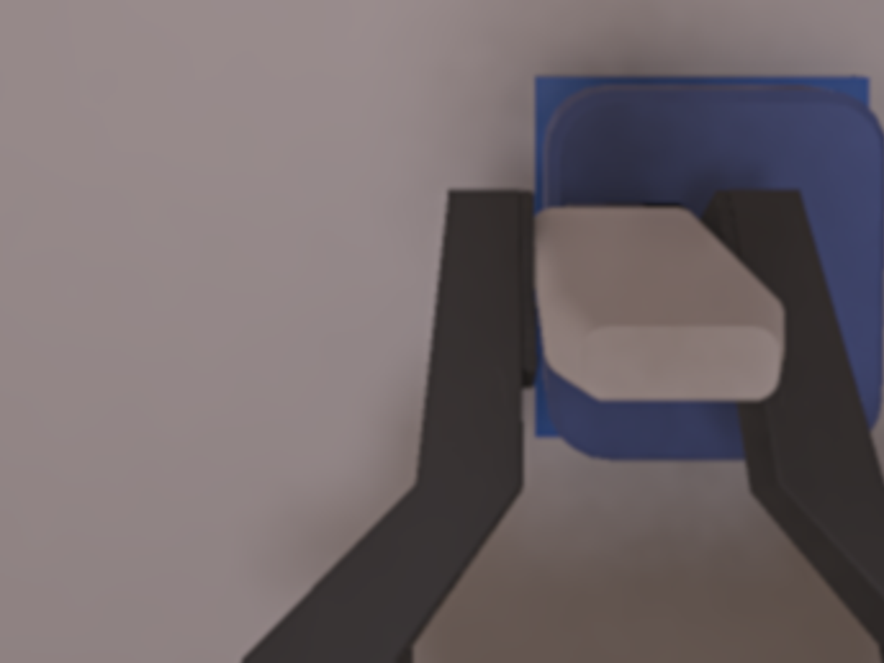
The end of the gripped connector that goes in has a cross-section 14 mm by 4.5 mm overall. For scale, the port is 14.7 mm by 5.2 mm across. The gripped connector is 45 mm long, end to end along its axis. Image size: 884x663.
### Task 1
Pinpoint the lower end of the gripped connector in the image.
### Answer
[604, 220]
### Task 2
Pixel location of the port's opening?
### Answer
[642, 220]
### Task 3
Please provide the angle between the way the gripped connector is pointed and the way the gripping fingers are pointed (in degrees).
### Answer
55°
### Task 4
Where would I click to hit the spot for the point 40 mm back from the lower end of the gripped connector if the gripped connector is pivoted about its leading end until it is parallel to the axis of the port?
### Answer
[666, 336]
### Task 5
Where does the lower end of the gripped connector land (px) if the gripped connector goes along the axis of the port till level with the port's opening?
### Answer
[602, 216]
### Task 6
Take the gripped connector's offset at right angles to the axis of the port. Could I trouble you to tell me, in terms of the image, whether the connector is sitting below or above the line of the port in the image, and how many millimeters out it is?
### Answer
Above, 0.6 mm
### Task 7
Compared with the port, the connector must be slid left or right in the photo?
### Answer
Right
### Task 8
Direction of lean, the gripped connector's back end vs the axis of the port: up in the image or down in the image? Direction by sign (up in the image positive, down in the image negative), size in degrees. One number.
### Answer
0
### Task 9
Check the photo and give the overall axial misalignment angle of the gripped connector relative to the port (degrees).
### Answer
0°
